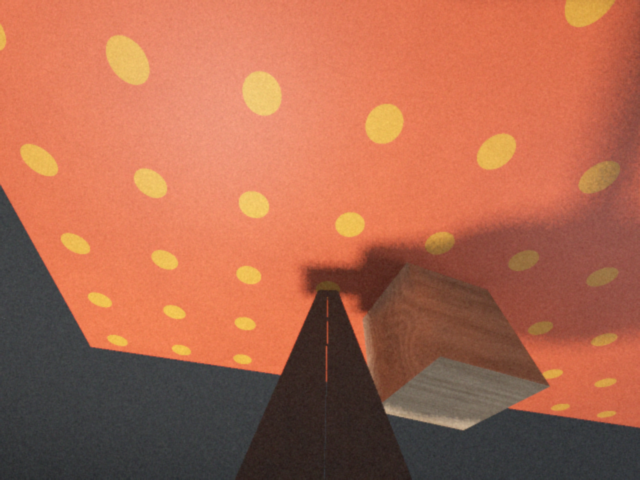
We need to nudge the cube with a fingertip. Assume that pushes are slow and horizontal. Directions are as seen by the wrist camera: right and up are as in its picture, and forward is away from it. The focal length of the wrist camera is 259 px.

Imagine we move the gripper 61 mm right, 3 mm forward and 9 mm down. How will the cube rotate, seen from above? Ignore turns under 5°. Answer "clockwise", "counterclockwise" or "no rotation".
clockwise
